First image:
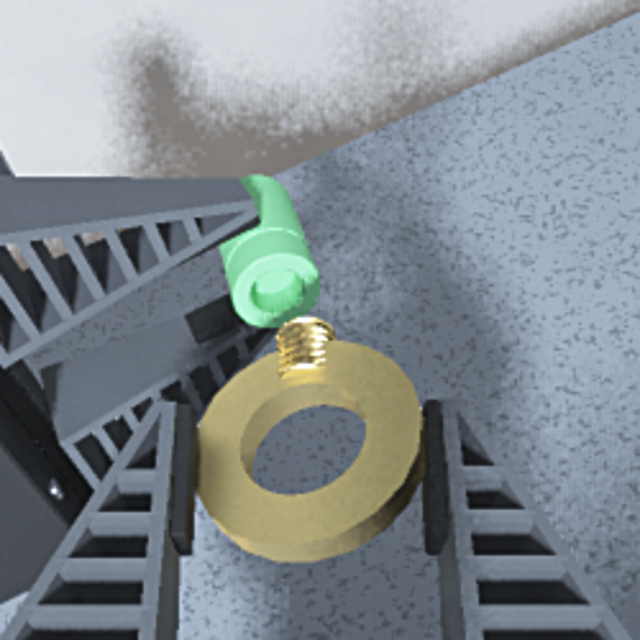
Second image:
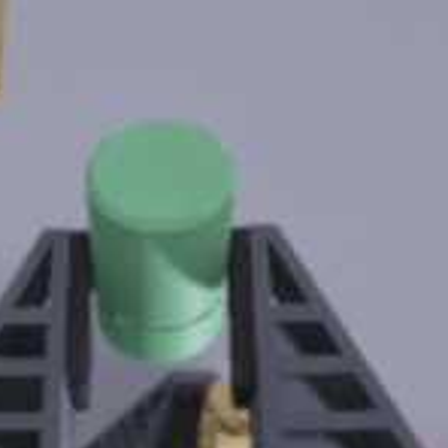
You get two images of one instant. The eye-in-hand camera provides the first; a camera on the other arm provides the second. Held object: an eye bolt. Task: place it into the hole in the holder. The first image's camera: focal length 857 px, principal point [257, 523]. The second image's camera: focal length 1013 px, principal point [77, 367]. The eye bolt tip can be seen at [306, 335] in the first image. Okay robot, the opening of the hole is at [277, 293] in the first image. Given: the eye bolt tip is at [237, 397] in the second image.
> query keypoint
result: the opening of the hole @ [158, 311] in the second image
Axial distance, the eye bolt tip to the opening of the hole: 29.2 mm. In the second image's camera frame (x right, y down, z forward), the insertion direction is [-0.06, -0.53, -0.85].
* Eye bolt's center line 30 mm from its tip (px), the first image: [307, 494]
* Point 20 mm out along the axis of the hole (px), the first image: [298, 360]
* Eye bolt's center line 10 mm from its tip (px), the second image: [228, 437]
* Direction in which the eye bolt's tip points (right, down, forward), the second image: [0.05, -0.71, -0.70]
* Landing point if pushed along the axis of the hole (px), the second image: [252, 294]
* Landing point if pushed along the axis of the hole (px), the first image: [273, 233]
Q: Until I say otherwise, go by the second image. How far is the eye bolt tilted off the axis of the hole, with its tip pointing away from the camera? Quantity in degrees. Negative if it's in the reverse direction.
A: 14.2
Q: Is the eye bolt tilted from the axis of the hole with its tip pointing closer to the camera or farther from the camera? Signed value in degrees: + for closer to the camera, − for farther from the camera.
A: -14.2
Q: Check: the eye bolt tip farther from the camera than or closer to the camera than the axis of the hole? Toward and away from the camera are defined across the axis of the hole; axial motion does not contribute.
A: Farther
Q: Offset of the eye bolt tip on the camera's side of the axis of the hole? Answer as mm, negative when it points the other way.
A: -4.1
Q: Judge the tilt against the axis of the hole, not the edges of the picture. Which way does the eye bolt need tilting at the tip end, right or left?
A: Left
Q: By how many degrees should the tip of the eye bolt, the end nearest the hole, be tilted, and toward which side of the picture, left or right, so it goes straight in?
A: 4.7° to the left
